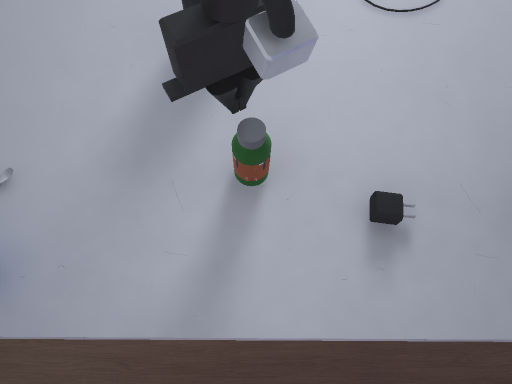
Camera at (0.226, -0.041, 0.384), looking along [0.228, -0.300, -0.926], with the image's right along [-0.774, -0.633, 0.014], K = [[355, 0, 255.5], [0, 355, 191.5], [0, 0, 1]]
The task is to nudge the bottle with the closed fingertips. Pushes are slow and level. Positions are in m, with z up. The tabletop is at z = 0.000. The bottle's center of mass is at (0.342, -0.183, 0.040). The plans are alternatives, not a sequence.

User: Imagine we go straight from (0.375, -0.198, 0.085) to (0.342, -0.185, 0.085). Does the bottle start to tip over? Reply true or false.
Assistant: true

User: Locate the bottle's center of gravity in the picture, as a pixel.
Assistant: (251, 154)

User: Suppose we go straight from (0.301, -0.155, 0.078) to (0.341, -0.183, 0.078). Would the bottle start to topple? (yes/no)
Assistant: yes
